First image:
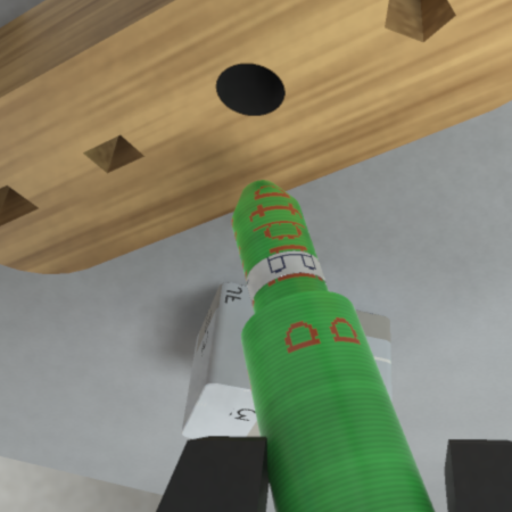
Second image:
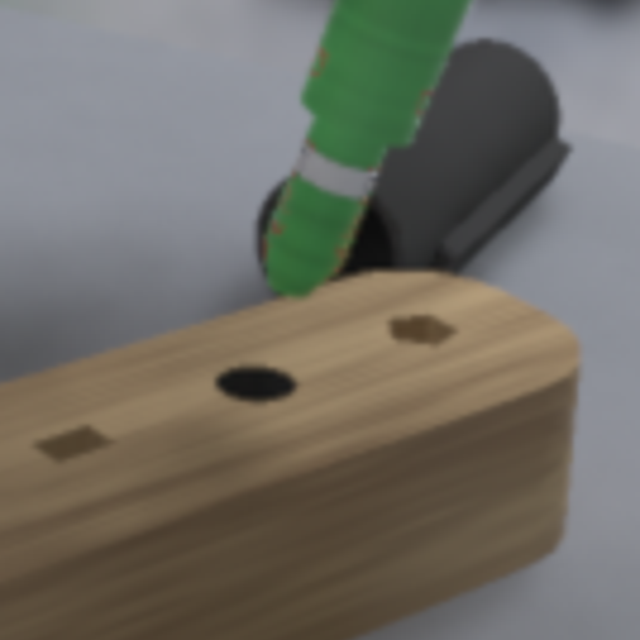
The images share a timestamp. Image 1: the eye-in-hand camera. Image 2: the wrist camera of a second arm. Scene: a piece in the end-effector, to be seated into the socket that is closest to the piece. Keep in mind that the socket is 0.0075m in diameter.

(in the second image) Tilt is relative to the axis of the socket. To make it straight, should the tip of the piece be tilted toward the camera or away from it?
The tip should be tilted 3° away from the camera.

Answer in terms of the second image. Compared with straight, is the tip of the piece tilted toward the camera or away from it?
The tip is tilted 3° toward the camera.

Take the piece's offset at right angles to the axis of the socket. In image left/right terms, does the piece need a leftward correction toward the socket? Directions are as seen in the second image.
Yes

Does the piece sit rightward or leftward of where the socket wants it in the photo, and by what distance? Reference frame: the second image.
Rightward, 2 mm

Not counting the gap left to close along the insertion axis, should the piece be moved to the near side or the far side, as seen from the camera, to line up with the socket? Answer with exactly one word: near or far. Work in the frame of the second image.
far

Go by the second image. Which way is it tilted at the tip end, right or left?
left
